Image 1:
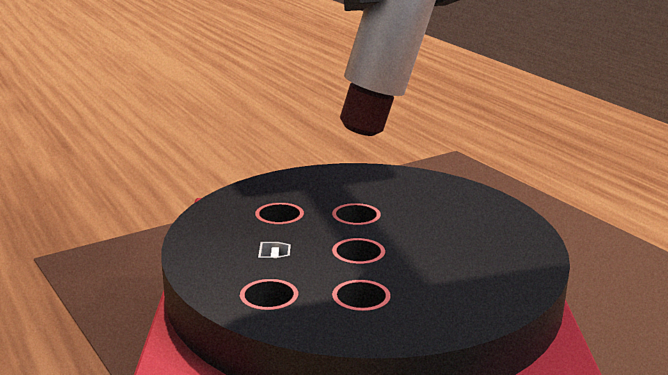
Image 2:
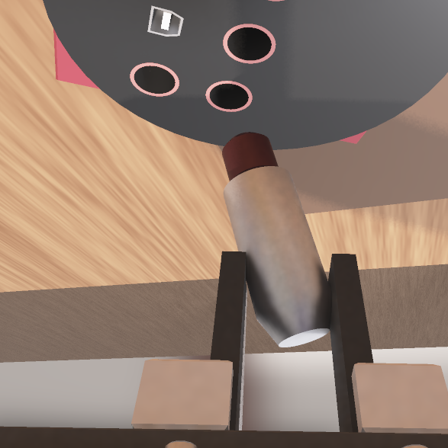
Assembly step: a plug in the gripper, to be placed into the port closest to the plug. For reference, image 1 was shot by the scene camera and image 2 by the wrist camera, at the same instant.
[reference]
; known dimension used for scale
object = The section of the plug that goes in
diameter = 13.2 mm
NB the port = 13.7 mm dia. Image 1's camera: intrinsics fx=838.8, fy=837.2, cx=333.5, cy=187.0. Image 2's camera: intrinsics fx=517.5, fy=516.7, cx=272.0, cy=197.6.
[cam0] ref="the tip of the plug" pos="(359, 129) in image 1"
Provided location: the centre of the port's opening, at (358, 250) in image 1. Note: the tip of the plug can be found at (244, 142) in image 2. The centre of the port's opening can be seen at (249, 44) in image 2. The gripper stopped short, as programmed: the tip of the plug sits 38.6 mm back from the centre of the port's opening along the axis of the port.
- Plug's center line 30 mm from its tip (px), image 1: (391, 30)
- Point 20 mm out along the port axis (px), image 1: (360, 191)
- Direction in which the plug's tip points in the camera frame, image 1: [-0.28, 0.90, 0.33]
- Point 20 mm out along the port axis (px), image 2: (247, 94)
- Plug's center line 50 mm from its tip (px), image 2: (299, 321)
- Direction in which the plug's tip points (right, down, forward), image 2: [-0.27, -0.85, 0.46]
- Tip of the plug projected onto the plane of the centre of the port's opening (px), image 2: (249, 39)
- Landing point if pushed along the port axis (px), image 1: (356, 247)
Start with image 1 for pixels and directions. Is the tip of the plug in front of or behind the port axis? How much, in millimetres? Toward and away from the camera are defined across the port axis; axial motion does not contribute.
Behind, 2.0 mm
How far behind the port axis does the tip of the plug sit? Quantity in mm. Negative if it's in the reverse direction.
2.0
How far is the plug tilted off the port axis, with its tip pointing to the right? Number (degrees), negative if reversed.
-15.7
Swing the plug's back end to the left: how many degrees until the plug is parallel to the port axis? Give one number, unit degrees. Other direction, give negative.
15.7
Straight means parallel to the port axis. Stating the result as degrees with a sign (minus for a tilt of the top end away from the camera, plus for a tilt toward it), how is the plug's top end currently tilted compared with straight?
-4.6°
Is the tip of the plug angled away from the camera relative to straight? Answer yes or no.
no
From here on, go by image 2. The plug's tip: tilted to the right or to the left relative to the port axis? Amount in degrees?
Left, 16.4°
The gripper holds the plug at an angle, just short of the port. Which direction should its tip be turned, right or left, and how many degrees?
Right, 16.4 degrees
